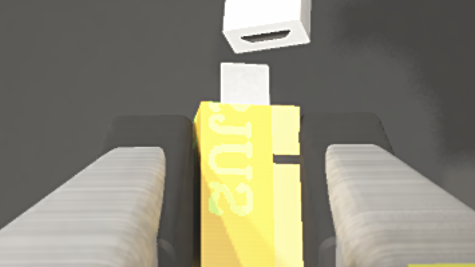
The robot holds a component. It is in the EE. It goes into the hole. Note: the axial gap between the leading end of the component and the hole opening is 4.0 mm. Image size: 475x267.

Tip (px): (244, 65)
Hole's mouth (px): (266, 36)
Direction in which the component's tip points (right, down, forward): [-0.01, -0.95, 0.32]
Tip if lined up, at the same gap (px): (264, 62)
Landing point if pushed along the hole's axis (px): (245, 39)

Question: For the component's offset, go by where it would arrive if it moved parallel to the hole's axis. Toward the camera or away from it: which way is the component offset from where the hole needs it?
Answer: Away

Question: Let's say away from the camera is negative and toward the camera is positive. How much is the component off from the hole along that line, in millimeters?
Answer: -1.0 mm

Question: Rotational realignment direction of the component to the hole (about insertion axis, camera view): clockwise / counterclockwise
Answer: counterclockwise

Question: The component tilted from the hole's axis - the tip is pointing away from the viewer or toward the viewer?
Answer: Toward

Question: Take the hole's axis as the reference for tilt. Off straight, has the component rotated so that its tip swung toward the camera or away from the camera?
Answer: Toward the camera

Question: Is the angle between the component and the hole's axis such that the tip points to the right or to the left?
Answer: Left

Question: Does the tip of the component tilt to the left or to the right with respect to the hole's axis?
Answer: Left

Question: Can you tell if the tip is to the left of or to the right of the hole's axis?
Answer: Left
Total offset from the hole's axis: 2.8 mm
